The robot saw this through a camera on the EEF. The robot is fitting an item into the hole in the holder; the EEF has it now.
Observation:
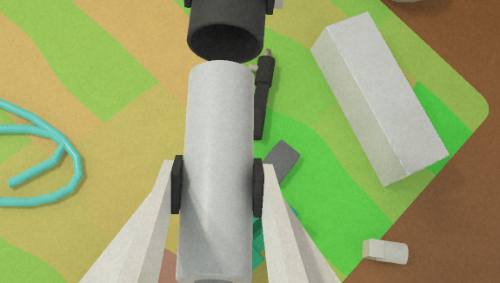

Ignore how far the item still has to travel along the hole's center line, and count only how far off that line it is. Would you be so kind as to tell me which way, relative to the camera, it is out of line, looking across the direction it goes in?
Toward the camera
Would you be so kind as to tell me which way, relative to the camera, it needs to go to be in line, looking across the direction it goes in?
Away from the camera
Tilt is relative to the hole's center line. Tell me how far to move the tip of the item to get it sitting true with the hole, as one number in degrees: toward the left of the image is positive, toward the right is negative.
-3.4°
